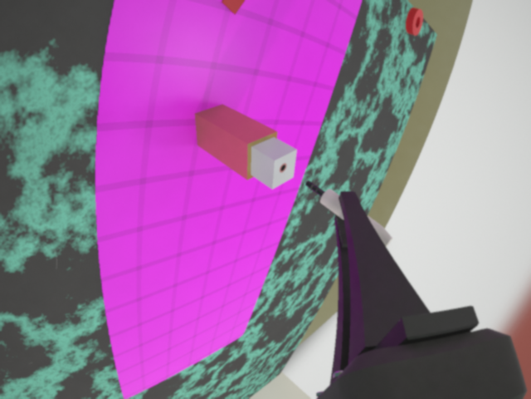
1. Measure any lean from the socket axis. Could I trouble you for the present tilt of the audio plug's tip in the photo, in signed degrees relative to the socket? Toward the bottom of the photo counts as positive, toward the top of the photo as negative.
-3°
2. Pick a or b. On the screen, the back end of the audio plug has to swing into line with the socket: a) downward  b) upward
b
